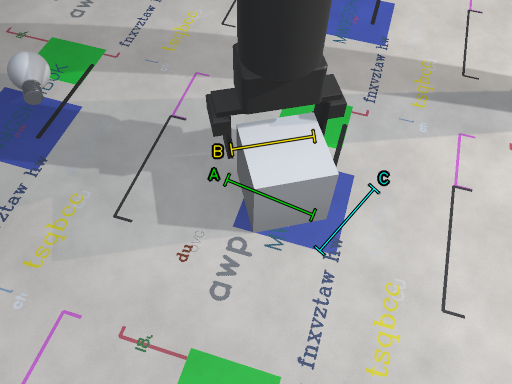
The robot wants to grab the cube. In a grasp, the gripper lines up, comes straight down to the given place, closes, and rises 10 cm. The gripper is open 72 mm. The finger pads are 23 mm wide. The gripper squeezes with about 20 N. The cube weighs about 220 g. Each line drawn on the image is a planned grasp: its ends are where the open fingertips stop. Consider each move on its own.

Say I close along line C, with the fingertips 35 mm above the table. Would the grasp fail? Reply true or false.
true

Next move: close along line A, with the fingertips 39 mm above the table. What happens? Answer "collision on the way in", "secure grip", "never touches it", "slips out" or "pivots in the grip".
slips out
